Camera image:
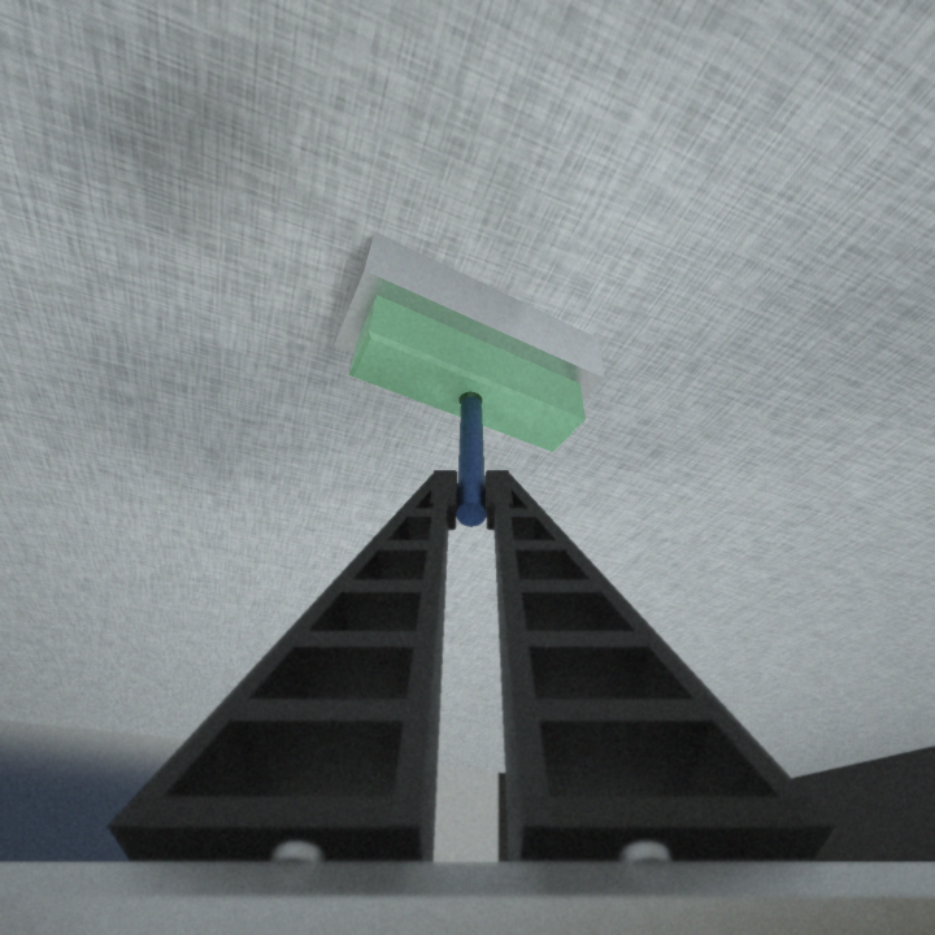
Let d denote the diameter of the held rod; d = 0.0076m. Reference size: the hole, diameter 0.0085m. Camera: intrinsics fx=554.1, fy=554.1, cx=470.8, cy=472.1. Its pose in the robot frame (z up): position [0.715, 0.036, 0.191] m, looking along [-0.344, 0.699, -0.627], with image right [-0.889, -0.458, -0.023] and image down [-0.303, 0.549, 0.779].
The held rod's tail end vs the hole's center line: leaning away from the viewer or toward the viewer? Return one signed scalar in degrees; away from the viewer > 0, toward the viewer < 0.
-20
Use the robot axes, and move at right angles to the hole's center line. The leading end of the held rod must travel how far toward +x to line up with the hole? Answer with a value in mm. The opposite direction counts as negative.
0.1
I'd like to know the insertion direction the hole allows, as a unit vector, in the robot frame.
[0.00, 0.00, -1.00]
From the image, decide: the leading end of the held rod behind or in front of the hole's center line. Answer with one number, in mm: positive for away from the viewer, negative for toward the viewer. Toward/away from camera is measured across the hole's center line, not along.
-0.3
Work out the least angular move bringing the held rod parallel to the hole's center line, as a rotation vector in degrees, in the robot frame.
[-19, -8, 0]
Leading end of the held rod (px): (471, 406)
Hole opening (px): (470, 400)
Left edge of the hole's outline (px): (458, 400)
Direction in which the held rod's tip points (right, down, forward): [0.00, -0.52, 0.86]
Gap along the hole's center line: 3.4 mm
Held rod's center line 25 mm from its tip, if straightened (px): (469, 460)
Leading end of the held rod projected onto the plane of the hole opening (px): (471, 399)
